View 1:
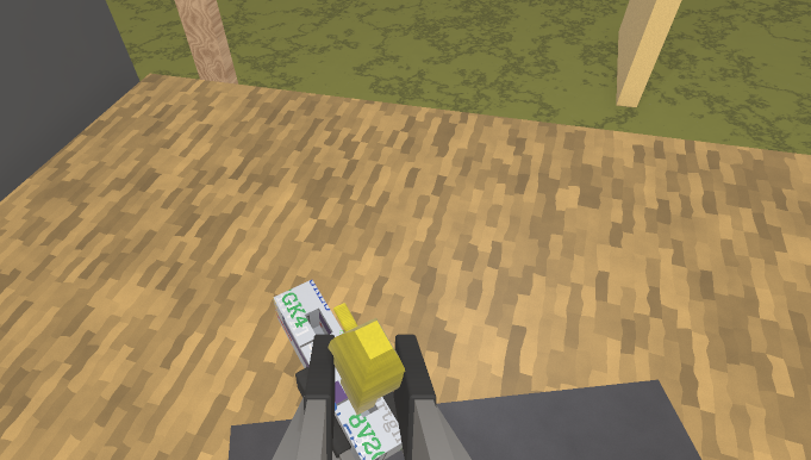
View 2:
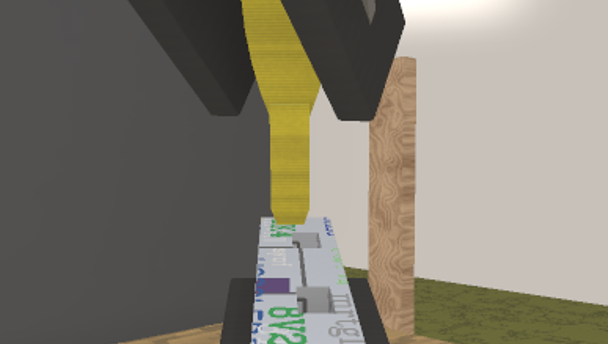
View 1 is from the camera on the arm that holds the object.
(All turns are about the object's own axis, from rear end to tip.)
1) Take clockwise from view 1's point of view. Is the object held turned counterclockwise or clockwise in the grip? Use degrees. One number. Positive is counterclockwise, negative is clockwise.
28
